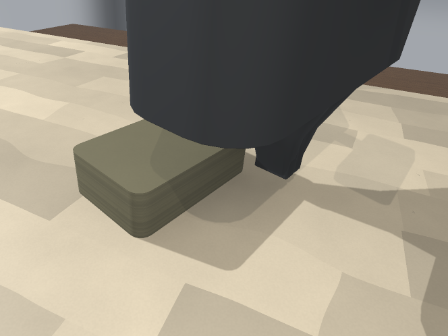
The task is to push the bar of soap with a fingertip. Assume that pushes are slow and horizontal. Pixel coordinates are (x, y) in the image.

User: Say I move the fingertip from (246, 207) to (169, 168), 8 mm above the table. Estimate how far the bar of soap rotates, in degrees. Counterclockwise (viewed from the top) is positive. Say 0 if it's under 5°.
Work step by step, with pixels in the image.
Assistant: In the image, it goes mostly left.
The center of mass is at (165, 159). Projected to the push's height, it's at (165, 165).
The push's line passes through the center of mass.
Pushing left, through the center of mass, slides it with almost no turn.
Answer: 0
